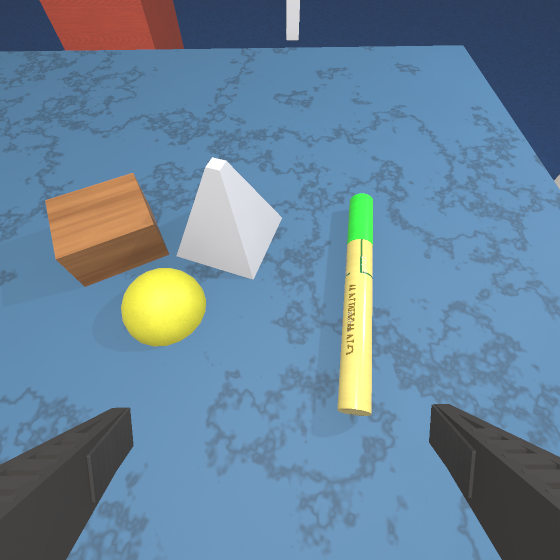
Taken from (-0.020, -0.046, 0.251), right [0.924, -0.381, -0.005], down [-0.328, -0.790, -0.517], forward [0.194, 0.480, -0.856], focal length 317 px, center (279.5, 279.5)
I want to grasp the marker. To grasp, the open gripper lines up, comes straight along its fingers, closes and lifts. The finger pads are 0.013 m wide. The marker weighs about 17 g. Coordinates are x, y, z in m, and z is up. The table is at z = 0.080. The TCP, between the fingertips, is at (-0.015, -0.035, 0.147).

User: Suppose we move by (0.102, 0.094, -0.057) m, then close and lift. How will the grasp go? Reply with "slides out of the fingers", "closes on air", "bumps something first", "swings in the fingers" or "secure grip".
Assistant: secure grip
